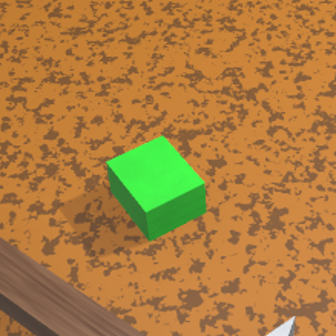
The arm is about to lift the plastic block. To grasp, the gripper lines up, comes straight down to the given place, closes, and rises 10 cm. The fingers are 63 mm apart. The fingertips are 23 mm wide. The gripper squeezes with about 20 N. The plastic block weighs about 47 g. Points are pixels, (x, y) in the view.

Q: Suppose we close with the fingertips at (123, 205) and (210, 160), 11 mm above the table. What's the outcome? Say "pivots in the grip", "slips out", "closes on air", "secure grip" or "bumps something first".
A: secure grip
